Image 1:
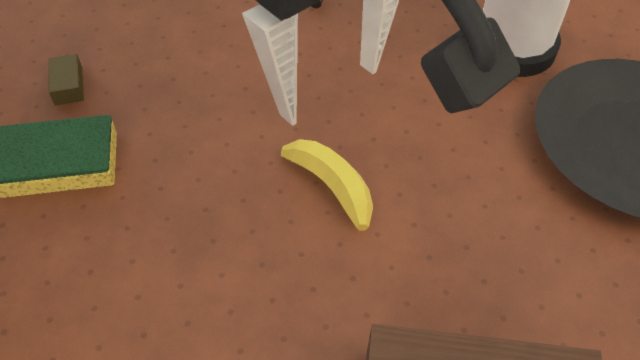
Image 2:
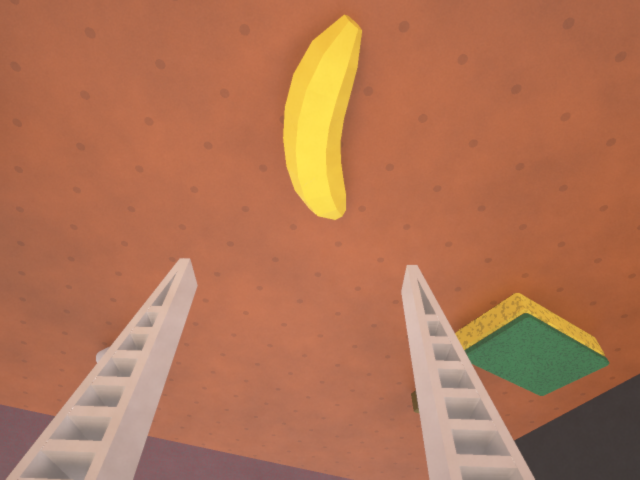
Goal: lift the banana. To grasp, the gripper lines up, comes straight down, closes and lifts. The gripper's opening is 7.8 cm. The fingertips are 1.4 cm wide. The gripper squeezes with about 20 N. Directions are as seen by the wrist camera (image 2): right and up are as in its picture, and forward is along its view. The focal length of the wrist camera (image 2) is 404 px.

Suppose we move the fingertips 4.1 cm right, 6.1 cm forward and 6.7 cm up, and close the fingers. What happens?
A finger hits the banana on the way in.

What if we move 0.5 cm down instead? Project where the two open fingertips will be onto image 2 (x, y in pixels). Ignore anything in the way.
(193, 284) and (404, 290)

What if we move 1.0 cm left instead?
(167, 272) and (377, 278)

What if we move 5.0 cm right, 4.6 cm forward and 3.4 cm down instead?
(327, 335) and (488, 340)
